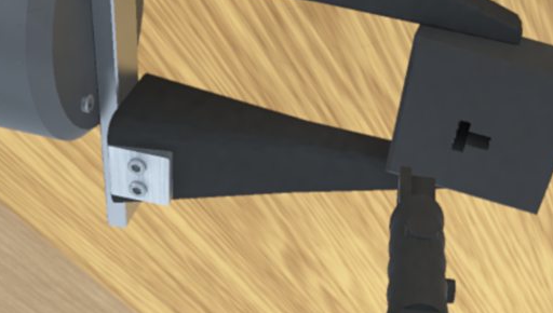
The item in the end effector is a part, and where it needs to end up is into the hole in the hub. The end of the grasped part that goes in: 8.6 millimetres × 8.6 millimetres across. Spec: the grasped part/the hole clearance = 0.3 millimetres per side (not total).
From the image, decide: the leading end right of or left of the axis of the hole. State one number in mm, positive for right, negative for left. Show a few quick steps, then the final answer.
Leading end at (416, 181), hole at (472, 139)
Gap along the axis ≈ 22.7 mm
Pushed straight in, it lands at (433, 134)
Its miss has a component of 38.0 px left
Scale that way ≈ 3.79 px/mm
Offset = 38.0 / 3.79 = 10.0 mm
=> -10.0
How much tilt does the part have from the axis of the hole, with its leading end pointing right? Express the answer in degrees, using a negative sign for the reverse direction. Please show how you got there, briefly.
Leading end at (416, 181)
30 mm back along its center line: (416, 267)
If it were straight, that would be at (387, 259)
The difference has a component of 30.1 px right
At about 4.74 px/mm, that's 30.1 / 4.74 = 6.4 mm
Its rear end leans asin(6.4 / 30) = 12° that way, so its leading end points left
=> -12
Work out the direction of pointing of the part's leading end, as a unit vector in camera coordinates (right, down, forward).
[0.00, -0.65, 0.76]
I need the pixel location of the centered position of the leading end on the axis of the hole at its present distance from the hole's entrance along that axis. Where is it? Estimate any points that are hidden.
(458, 187)
